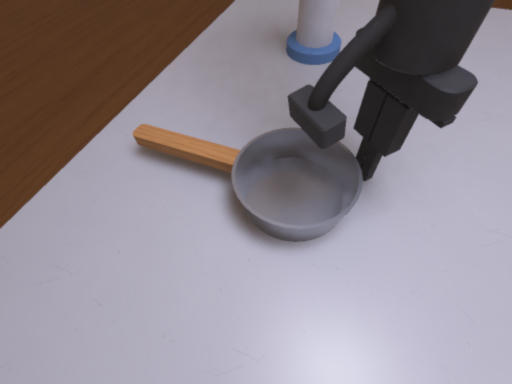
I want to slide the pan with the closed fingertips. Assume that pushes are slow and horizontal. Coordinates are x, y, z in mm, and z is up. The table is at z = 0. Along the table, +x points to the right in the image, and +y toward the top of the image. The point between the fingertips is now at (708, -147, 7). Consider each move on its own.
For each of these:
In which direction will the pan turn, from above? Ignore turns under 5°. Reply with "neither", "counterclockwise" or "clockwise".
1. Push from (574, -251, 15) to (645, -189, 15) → counterclockwise
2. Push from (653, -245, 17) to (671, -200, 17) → counterclockwise
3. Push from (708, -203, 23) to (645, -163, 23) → counterclockwise
